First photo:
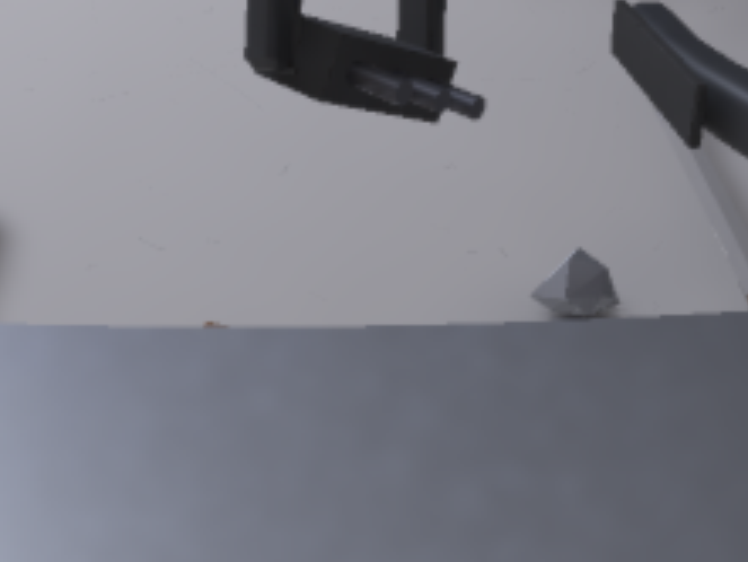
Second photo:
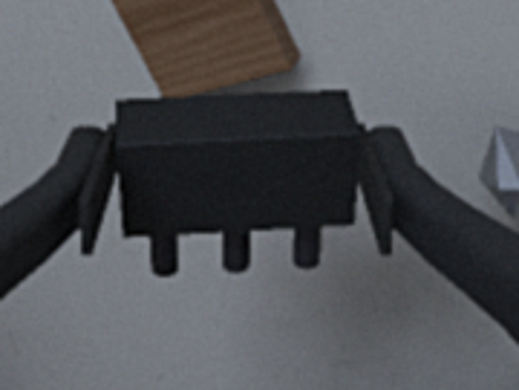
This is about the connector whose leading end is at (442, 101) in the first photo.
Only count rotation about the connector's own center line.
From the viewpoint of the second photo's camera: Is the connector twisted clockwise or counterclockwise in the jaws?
counterclockwise
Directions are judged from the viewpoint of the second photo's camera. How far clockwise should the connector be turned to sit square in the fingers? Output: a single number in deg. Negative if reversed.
5
